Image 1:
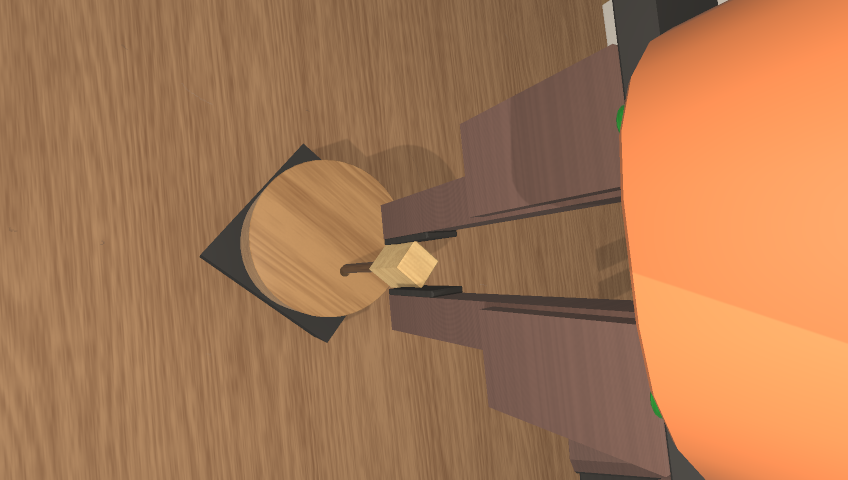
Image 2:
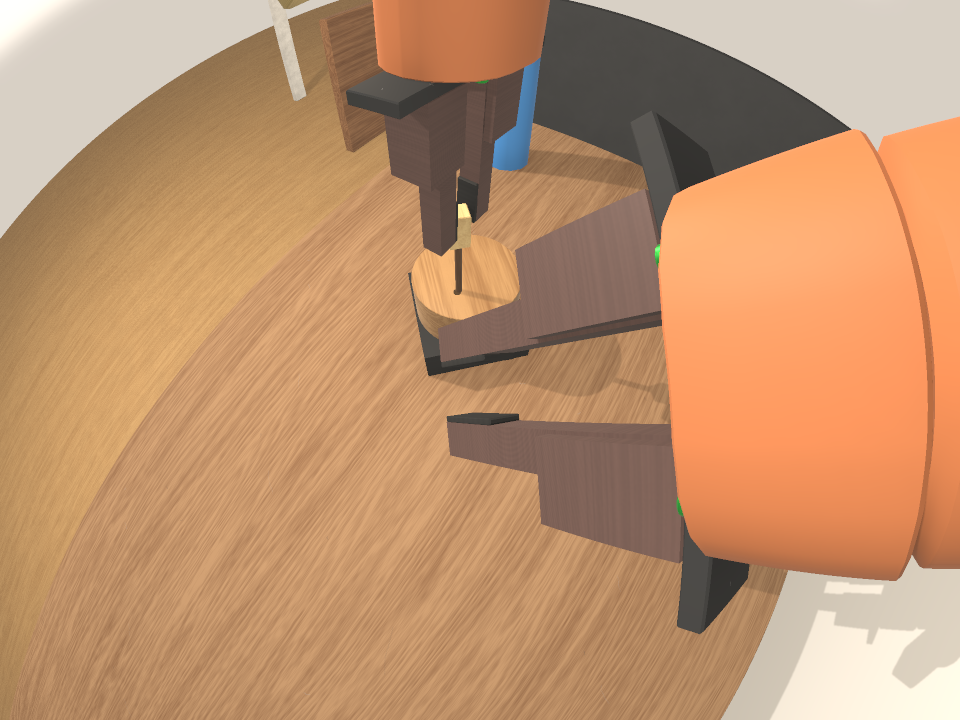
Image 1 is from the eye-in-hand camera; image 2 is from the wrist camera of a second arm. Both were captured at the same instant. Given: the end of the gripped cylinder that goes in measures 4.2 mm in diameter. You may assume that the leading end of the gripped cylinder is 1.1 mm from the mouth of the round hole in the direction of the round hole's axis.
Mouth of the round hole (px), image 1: (345, 271)
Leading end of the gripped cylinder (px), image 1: (346, 268)
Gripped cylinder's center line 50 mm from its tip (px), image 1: (394, 265)
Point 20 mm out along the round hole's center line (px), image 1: (360, 270)
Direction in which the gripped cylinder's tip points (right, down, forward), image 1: [-0.52, 0.09, 0.85]
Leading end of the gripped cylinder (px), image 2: (458, 290)
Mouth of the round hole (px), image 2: (457, 291)
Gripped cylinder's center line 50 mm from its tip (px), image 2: (458, 234)
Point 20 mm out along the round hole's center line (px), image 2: (456, 272)
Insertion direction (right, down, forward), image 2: [-0.02, 0.46, 0.89]
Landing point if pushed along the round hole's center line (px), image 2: (458, 291)
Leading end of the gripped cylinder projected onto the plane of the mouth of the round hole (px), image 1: (345, 268)
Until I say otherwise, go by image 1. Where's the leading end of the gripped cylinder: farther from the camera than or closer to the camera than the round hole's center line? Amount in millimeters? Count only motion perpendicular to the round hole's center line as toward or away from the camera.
Farther, 0.3 mm
